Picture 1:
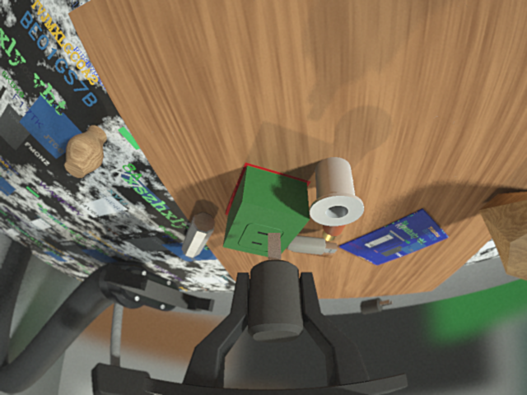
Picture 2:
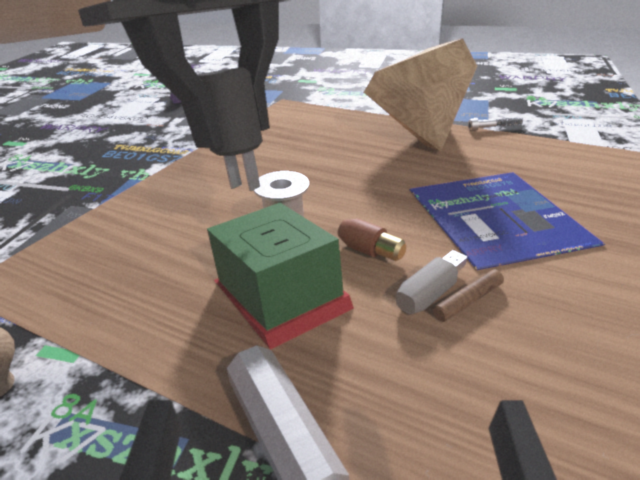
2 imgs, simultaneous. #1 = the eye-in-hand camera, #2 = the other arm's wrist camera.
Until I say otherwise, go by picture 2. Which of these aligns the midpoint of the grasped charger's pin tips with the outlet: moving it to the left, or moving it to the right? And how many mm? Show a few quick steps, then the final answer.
Leading end at [245, 188], outlet at [274, 237]
Gap along the axis ≈ 16.0 mm
Pushed straight in, it lands at [251, 218]
Its miss has a component of 19.5 px to the left
Scale that way ≈ 2.15 px/mm
Offset = 19.5 / 2.15 = 9.1 mm
=> 9.1 mm right
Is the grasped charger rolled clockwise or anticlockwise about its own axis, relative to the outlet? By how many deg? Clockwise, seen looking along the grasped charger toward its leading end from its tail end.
20° anticlockwise
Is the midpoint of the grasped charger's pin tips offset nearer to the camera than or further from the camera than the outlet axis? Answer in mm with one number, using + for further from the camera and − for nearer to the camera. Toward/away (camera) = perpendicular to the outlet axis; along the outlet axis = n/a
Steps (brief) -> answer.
Picture 2: leading end at [245, 188], outlet at [274, 237]
Picture 1: leading end at [273, 240], outlet at [259, 238]
Let g be the gap along the axis, d the offset away from picture 2's camera, and s the offset to the right in picture 2
s ≈ -9.1 mm
In picture 2 it looks 24.8 mm out along the axis: 0.89 g + 0.46 d + 0.01 s = 24.8
In picture 1 it looks 0.7 mm out along the axis: 0.84 g - 0.42 d + 0.34 s = 0.7
Solving: g = 16.0 mm, d = 23.1 mm
=> 23.1
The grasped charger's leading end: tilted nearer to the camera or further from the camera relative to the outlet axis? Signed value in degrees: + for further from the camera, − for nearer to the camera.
-6
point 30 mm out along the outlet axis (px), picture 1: [256, 281]
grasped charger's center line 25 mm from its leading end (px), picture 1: [274, 281]
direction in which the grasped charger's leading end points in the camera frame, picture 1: [0.00, -0.67, 0.75]
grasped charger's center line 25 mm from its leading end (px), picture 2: [234, 135]
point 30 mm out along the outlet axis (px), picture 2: [264, 174]
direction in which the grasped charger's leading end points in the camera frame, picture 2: [0.15, 0.91, 0.39]
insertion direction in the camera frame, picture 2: [0.10, 0.87, 0.48]
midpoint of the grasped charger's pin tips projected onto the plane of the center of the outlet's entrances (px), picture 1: [274, 217]
